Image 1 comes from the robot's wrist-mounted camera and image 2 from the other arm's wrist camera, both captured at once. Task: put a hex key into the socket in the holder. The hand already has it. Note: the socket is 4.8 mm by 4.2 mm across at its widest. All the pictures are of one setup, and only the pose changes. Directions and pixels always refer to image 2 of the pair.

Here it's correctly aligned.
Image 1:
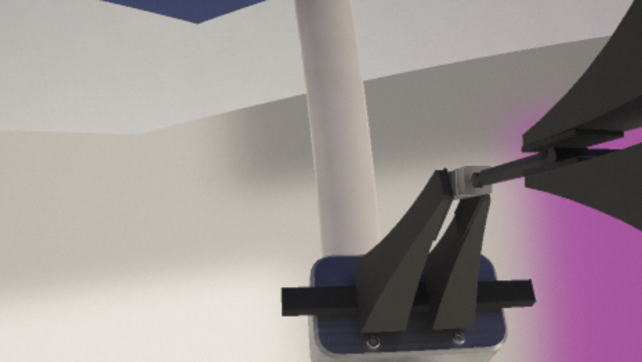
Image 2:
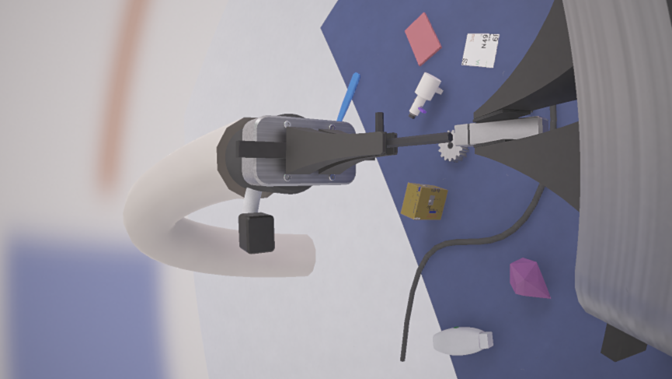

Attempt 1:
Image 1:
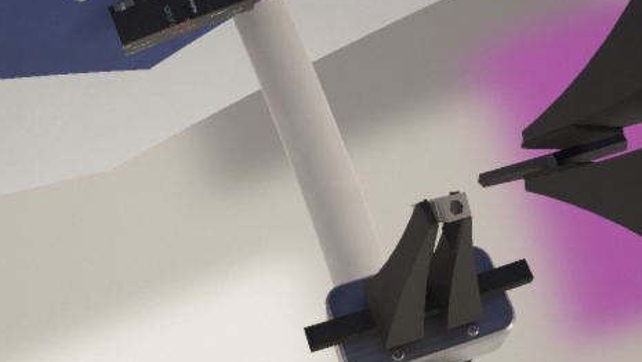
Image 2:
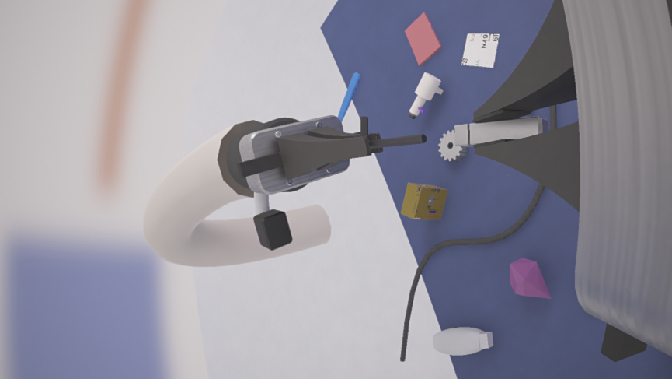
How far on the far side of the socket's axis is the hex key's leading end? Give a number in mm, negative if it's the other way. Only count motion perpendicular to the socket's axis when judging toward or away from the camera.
6.0
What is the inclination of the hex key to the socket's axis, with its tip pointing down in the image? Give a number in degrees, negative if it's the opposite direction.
0
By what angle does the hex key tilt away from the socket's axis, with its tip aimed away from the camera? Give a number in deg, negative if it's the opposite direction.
0
